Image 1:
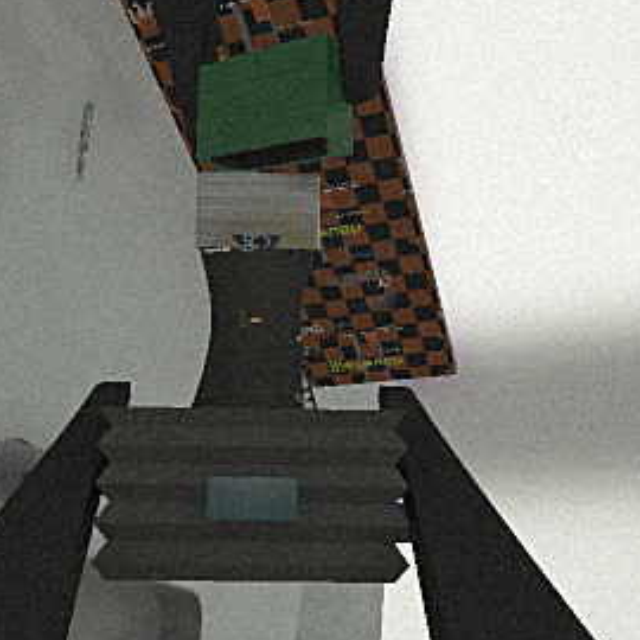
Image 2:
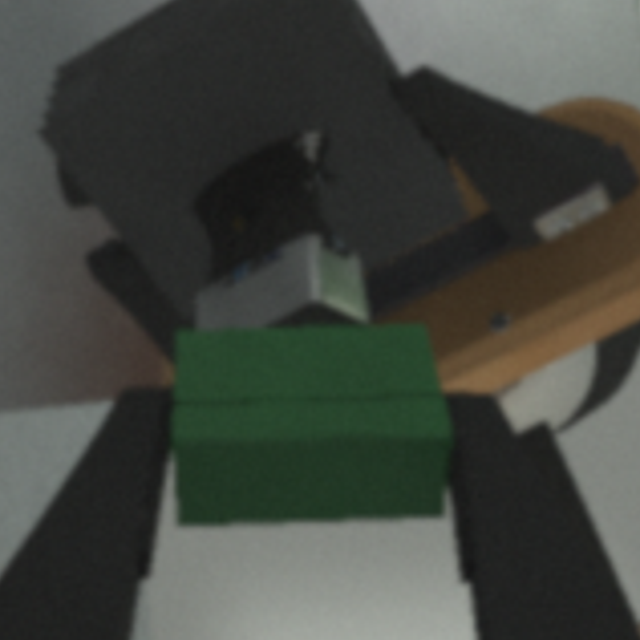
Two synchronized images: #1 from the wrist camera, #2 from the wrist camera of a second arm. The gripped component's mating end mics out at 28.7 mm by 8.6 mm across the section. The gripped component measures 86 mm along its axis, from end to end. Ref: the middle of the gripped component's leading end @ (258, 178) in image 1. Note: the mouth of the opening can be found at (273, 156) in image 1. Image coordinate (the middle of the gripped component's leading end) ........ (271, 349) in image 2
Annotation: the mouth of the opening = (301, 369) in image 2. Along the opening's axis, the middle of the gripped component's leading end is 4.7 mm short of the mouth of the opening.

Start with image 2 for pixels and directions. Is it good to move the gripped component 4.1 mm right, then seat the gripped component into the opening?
No. Twist the gripped component 31° counterclockwise, as seen from its tail end. Then make that move, and slide it straight in.
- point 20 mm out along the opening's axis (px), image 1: (272, 238)
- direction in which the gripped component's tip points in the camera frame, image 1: [0.01, -0.99, 0.17]
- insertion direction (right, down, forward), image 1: [0.01, -0.99, 0.17]
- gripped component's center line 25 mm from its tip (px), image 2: (265, 259)
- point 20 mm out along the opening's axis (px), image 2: (294, 292)
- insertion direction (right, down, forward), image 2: [0.07, 0.51, -0.86]
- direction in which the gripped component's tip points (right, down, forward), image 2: [0.07, 0.51, -0.86]
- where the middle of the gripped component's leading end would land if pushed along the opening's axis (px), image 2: (272, 368)
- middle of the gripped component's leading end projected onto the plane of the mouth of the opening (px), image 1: (259, 159)
